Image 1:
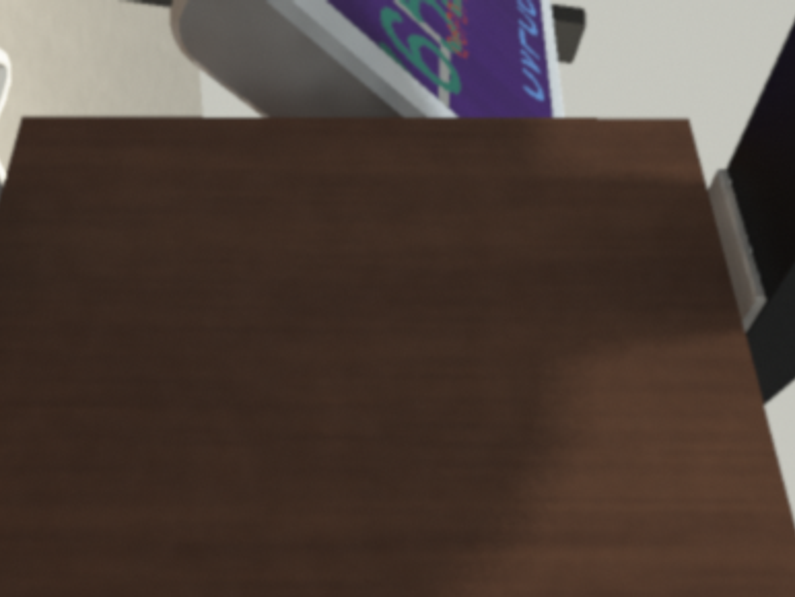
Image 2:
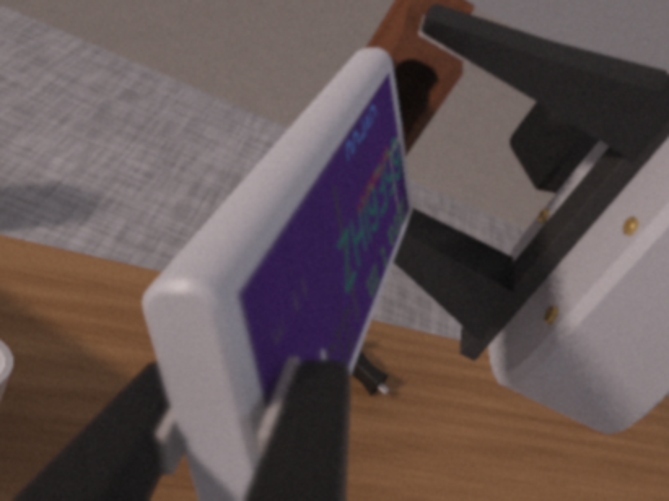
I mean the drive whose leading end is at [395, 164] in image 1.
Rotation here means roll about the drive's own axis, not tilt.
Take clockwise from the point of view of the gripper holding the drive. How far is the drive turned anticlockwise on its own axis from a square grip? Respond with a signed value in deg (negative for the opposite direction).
6
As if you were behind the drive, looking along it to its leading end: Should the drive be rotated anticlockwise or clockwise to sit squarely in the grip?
clockwise
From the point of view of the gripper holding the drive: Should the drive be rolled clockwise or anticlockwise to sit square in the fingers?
clockwise
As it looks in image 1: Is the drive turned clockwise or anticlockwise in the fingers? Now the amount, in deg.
clockwise, 6 degrees
